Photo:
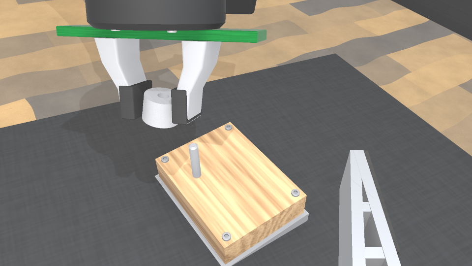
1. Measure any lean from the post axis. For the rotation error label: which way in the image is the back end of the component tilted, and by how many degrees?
Right, 15°
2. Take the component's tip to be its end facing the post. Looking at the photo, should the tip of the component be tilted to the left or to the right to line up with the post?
To the right.
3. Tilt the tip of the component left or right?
Right
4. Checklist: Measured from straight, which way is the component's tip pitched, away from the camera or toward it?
The tip is pitched 12° toward the camera.
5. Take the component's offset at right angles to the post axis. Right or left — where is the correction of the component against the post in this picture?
Right
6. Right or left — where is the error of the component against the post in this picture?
Left
